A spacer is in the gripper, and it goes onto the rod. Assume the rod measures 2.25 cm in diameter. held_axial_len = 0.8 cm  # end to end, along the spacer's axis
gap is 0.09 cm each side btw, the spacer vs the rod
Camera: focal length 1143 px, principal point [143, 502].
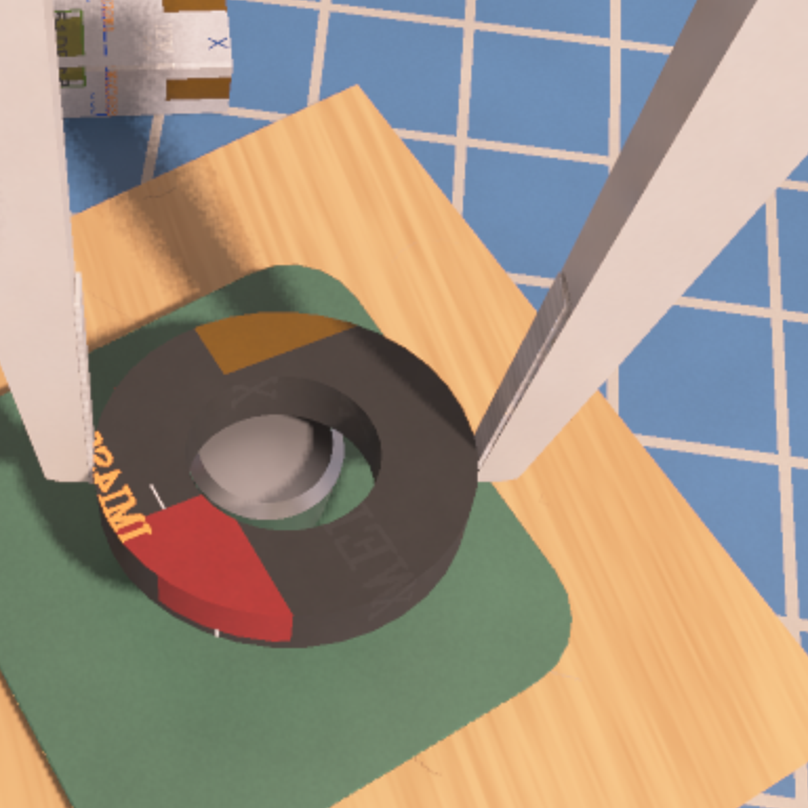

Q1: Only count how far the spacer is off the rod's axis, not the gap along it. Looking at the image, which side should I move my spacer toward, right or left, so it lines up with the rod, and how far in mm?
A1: Left, 3.7 mm

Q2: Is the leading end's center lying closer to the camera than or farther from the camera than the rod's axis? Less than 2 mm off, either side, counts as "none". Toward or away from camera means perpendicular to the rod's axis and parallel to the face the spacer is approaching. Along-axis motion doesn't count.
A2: Closer

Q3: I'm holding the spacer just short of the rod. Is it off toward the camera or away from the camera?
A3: It's off toward the camera.

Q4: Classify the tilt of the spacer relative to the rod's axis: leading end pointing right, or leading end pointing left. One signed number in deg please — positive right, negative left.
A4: +7.5

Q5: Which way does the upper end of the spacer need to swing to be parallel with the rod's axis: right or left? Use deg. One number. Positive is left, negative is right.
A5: -7.5

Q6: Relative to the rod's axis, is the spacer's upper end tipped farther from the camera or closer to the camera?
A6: Farther

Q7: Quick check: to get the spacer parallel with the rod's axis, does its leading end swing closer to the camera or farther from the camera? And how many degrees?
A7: 12.4° farther

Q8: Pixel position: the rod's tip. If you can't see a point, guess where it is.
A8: [265, 439]

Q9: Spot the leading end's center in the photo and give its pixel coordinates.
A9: [280, 486]

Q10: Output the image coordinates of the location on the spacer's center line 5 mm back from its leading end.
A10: [281, 463]

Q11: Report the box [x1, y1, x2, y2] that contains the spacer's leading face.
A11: [98, 352, 466, 648]

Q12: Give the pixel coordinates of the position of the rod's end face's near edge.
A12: [247, 499]

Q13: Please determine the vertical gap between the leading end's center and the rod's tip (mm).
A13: 6.9

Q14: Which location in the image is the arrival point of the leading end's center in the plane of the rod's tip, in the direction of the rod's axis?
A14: [273, 505]

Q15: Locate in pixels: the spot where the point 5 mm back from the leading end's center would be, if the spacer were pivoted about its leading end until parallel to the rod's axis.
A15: [284, 471]

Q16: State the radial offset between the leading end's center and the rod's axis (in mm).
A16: 9.9
